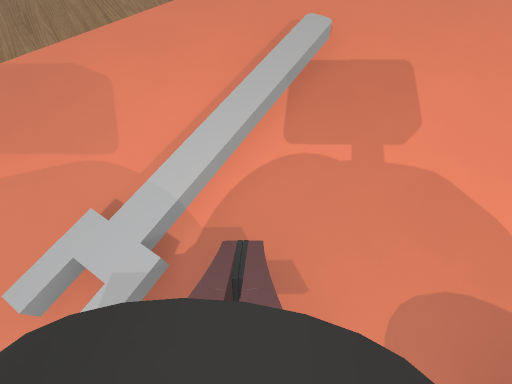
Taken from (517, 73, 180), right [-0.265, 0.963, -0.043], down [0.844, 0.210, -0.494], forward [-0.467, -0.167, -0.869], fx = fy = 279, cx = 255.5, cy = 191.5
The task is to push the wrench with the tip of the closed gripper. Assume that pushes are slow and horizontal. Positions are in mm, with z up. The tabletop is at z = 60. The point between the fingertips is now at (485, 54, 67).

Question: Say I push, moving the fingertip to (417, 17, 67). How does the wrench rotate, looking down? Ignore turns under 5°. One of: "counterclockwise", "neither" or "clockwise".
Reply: neither
